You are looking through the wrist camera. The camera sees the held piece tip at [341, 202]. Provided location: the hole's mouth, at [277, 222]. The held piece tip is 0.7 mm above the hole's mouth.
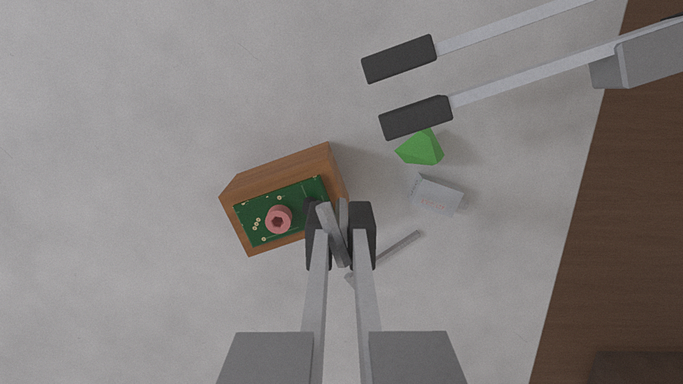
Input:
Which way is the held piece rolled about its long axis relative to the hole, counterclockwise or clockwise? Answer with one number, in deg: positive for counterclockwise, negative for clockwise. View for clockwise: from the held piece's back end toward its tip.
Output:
-1
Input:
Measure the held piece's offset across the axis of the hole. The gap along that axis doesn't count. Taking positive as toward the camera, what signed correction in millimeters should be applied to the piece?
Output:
-14.1 mm
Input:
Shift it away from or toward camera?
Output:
Away
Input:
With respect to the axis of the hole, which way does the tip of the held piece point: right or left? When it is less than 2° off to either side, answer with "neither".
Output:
neither
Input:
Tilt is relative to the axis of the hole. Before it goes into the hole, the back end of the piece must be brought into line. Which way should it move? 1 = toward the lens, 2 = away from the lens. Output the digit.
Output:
2
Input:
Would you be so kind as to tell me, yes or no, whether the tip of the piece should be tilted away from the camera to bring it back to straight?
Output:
No
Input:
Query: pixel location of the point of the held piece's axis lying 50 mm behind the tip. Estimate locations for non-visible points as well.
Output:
[342, 254]
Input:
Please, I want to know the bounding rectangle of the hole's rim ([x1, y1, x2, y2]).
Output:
[271, 217, 283, 227]
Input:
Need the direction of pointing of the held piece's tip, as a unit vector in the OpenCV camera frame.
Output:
[0.00, -0.30, 0.95]
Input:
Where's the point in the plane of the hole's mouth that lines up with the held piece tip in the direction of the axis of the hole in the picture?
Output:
[341, 201]
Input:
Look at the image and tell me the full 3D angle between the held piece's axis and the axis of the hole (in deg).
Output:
2°
